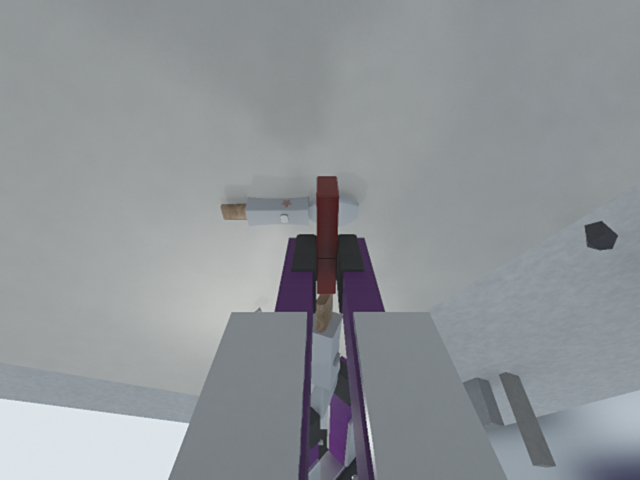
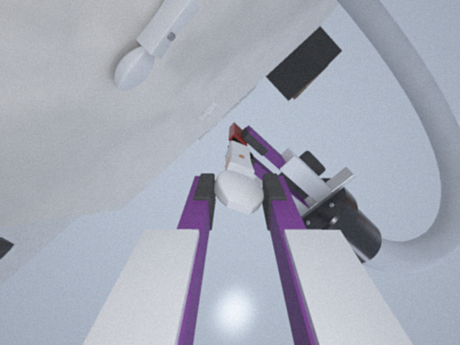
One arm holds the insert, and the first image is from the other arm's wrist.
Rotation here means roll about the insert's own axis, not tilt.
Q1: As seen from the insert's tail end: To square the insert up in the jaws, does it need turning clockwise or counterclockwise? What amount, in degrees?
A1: Counterclockwise, 22 deg
